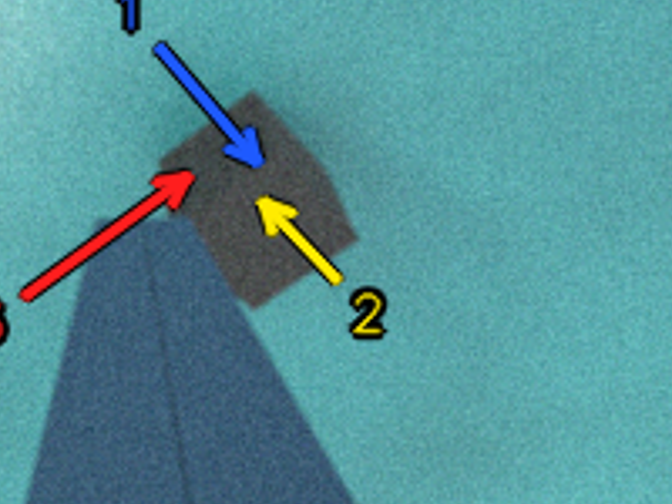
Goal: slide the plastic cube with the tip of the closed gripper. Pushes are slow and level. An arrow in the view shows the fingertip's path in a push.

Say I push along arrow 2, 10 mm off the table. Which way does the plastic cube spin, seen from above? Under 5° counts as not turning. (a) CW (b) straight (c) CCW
b
